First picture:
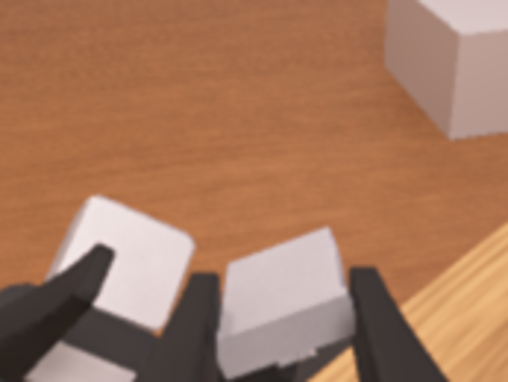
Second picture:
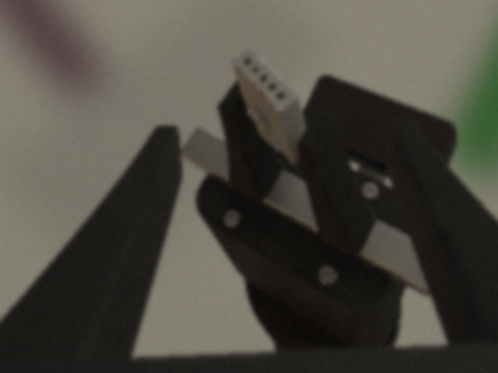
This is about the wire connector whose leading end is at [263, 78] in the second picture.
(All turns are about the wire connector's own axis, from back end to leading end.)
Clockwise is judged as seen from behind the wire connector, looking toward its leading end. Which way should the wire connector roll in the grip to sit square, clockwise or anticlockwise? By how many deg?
clockwise, 20°
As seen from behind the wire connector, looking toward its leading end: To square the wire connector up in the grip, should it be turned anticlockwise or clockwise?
clockwise
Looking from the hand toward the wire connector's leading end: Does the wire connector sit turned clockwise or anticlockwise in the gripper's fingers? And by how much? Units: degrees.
anticlockwise, 20°
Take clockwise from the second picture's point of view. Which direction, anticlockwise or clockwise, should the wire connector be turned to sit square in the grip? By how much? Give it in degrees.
anticlockwise, 20°
